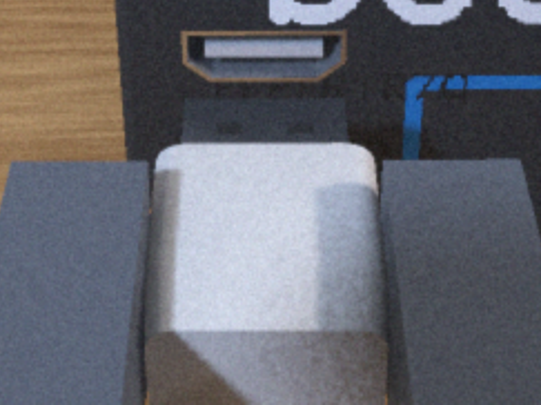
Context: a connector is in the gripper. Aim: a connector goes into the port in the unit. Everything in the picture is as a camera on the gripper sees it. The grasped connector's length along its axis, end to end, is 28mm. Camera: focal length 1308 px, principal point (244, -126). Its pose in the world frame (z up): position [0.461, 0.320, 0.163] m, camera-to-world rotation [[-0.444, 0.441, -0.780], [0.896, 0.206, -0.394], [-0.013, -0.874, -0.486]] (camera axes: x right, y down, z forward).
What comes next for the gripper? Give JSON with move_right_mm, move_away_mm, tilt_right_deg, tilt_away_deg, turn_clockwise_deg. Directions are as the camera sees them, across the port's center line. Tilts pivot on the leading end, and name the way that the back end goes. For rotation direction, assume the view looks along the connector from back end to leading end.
{"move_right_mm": 0.0, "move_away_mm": -0.1, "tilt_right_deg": 0, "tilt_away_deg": 0, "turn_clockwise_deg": 0}
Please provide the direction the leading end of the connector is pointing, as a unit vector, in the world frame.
[-0.90, -0.44, 0.00]
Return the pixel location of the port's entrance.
(264, 56)
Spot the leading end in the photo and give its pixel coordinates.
(264, 116)
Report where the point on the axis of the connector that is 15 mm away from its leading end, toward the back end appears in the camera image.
(265, 240)
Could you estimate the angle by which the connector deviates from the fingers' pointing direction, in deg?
0
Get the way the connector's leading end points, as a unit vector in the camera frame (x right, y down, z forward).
[0.01, -0.49, 0.87]
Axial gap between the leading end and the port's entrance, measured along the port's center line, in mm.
8.7 mm
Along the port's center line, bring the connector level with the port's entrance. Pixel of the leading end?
(264, 57)
